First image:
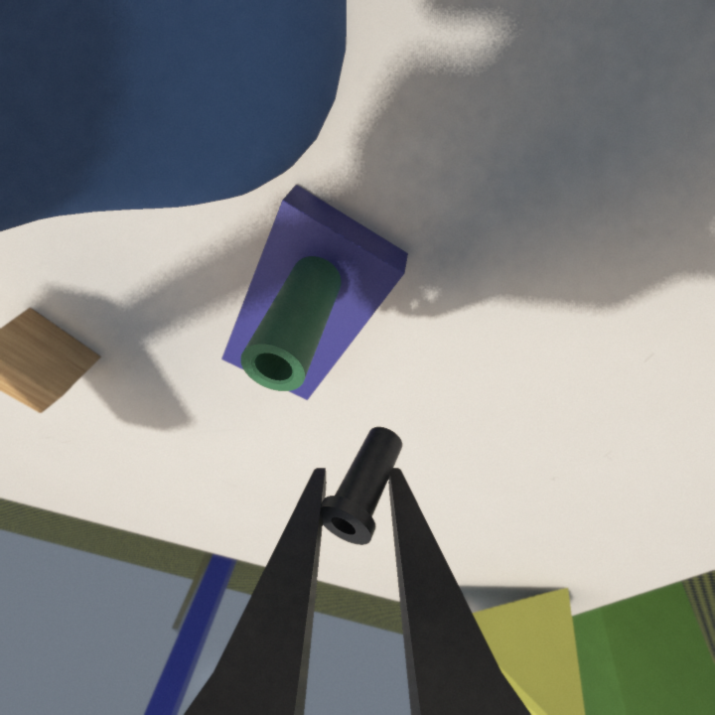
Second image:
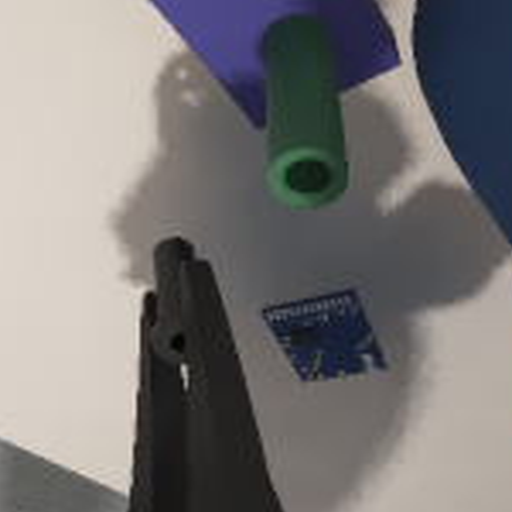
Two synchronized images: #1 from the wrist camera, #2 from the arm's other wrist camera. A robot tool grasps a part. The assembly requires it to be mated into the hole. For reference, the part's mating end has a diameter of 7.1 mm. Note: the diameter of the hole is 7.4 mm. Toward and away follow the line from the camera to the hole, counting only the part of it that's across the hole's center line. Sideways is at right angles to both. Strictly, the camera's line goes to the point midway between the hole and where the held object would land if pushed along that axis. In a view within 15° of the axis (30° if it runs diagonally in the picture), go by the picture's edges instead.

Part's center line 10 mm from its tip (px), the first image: (365, 481)
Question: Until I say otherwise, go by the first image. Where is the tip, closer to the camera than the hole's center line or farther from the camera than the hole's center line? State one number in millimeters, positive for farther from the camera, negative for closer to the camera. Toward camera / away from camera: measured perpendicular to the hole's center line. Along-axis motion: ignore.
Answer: 6
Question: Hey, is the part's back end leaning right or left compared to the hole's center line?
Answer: Left
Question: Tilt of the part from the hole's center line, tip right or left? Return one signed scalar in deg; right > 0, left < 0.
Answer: 15
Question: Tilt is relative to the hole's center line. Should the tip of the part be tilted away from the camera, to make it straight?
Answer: No
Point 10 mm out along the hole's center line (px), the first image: (252, 410)
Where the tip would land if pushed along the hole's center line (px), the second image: (175, 234)
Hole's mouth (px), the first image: (272, 369)
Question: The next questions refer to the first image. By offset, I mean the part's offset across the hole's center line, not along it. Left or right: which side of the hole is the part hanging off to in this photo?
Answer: right
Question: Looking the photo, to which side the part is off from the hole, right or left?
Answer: Right
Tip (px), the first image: (385, 439)
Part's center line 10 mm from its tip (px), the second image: (179, 298)
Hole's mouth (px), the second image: (308, 179)
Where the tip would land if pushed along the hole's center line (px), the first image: (387, 422)
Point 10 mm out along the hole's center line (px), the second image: (309, 232)
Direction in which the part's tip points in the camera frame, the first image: [0.41, -0.57, 0.71]
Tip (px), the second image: (173, 254)
